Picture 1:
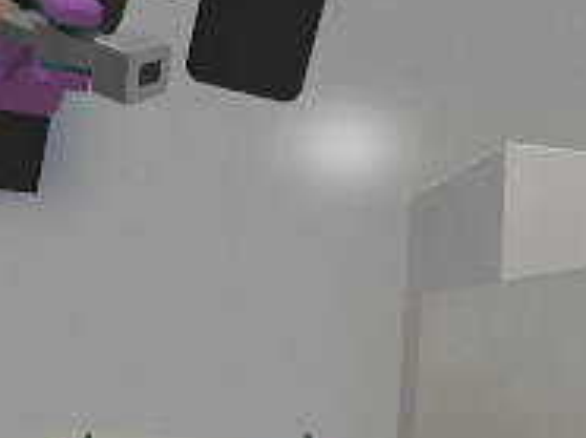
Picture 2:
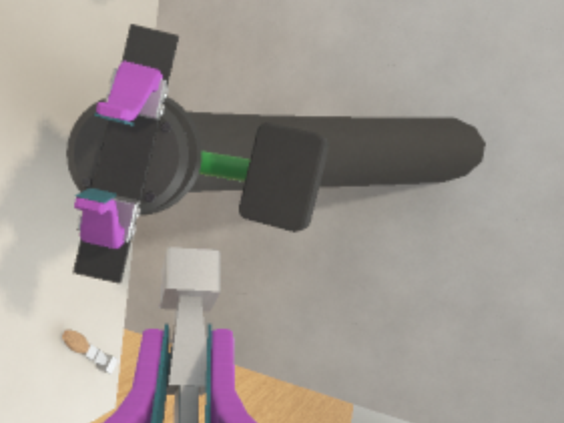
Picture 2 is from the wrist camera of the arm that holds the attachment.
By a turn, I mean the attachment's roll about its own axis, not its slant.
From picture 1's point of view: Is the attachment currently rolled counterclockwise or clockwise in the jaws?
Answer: counterclockwise
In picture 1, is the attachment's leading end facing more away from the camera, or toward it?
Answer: toward
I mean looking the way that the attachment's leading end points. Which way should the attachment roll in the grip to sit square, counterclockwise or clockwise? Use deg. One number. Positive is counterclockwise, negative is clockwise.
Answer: +9.8
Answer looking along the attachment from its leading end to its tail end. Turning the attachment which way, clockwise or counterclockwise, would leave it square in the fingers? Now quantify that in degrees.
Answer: clockwise, 9.8°
